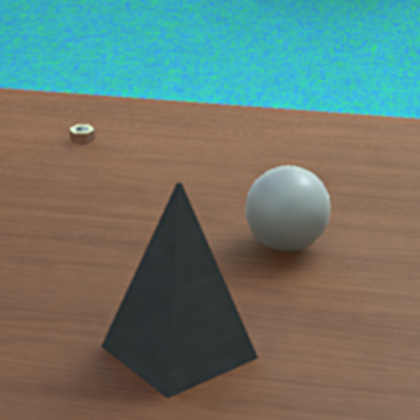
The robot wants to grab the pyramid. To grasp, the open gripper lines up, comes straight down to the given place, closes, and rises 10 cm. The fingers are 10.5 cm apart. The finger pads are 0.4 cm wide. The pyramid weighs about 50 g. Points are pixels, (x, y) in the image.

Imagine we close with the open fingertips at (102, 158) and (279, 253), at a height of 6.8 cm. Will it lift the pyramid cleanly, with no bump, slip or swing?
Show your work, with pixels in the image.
Way in: clear.
The fingers overlap it by 0.7 cm from their tips.
Width at the pads: 0.5 cm
Once gripped, the pads press on it about 15° from head-on.
Weight: about 50 g
Center of mass: (179, 311), 0.0 cm horizontally from the middle of where it's gripped
The pads can hold that.
Answer: Yes.
